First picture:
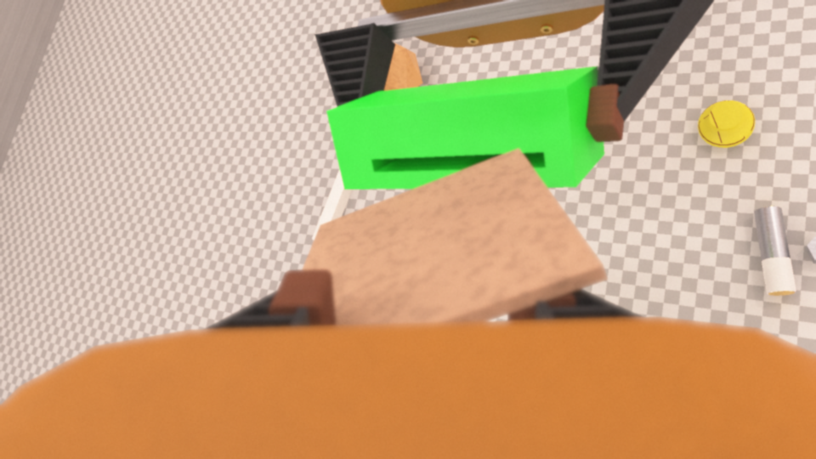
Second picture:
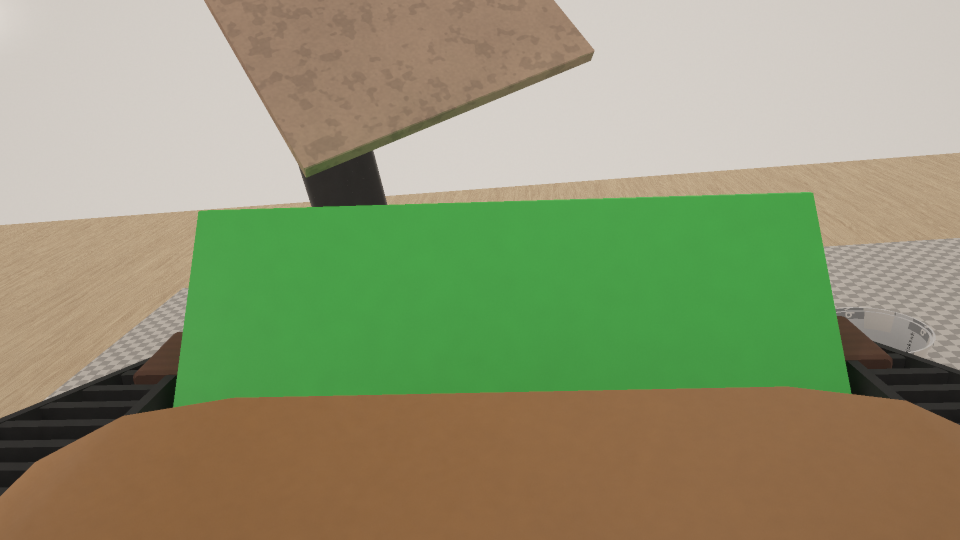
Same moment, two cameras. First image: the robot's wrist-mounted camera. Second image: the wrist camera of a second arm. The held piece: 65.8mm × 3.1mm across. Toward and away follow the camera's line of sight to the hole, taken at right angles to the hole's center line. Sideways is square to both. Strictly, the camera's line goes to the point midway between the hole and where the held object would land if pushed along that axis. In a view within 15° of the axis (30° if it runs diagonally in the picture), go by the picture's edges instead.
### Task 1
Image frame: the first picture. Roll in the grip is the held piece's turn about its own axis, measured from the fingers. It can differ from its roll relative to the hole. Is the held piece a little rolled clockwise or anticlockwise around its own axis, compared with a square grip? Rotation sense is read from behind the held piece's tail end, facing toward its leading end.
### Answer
anticlockwise

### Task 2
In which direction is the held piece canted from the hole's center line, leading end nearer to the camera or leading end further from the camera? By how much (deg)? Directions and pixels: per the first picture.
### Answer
27° further

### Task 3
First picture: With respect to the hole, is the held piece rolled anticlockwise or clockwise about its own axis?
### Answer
anticlockwise

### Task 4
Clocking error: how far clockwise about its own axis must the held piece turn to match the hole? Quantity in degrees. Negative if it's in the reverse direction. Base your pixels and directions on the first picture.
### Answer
11

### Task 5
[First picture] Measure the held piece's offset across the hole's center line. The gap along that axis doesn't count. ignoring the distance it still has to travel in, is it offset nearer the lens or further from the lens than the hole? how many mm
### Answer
nearer the lens, 3.3 mm

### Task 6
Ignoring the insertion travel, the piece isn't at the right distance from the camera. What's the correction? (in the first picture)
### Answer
Move it farther from the camera.
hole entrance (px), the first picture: (451, 163)
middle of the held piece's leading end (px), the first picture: (418, 191)
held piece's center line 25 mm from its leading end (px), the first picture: (419, 219)
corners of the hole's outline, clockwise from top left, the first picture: (371, 159), (544, 151), (545, 167), (373, 172)
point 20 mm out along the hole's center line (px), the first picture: (423, 181)
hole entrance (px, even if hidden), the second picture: (481, 251)
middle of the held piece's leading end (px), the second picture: (460, 110)
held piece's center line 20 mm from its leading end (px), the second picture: (411, 39)
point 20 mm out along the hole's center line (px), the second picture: (480, 153)
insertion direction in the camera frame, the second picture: [0.01, 0.94, -0.33]
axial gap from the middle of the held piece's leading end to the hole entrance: 0.0298 m
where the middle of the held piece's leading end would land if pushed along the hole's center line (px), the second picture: (461, 252)
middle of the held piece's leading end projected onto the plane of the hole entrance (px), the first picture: (460, 163)
